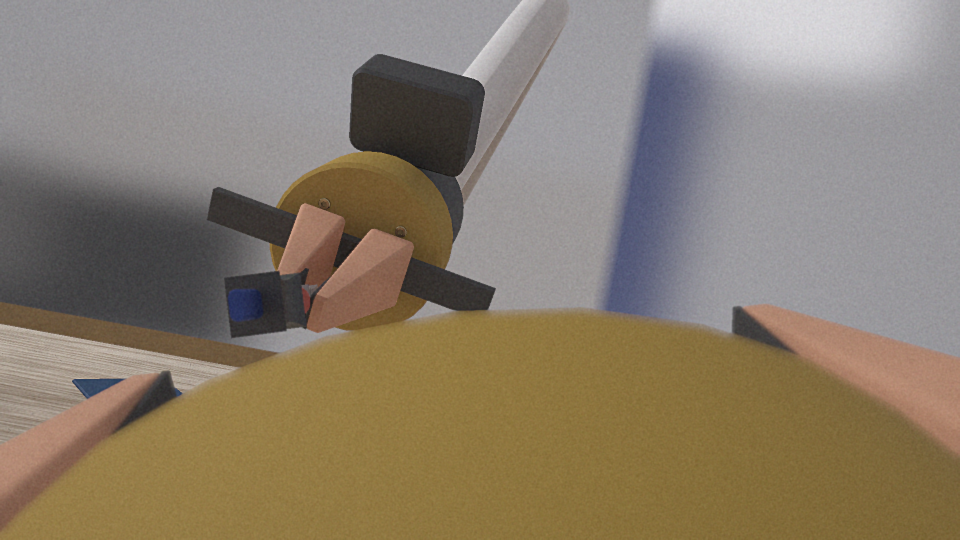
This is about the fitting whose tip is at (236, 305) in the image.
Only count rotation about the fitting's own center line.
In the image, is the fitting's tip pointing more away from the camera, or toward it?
toward
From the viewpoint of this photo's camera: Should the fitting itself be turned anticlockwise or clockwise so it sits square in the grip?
clockwise
